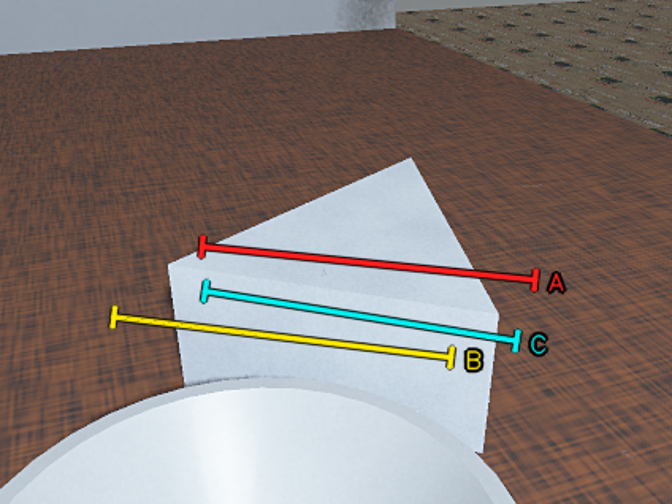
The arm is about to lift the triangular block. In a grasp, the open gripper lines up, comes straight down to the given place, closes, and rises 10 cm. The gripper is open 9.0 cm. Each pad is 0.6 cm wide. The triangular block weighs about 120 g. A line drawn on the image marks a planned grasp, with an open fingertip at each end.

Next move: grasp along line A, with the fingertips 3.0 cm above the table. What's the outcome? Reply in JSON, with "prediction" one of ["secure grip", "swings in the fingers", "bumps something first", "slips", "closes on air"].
{"prediction": "secure grip"}
